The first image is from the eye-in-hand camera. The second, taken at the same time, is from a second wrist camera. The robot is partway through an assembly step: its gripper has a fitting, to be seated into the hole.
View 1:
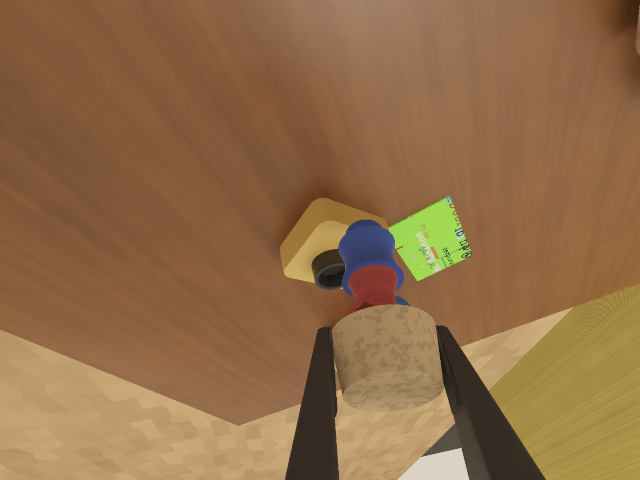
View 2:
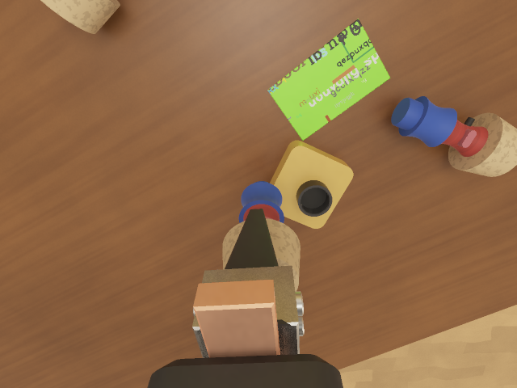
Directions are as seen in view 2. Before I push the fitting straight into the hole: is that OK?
Not yet. Tilt the fitting's tail end 3° to the right and 9° nearer to the camera, pivoting on its leading end. Shift the fitting 29.3 mm to the right and 14.9 mm further from the camera. Then slide it straight in.
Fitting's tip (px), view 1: (364, 232)
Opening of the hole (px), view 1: (335, 277)
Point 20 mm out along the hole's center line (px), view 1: (345, 312)
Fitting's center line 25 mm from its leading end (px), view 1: (372, 279)
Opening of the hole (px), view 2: (315, 201)
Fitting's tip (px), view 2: (261, 192)
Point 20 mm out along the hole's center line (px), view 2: (321, 216)
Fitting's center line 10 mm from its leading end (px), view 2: (261, 201)
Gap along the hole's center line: 2.2 mm
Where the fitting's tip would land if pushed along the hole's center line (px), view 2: (261, 191)
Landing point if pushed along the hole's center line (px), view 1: (362, 229)

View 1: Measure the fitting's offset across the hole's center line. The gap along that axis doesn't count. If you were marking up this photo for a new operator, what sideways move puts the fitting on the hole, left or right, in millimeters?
Left, 18.6 mm
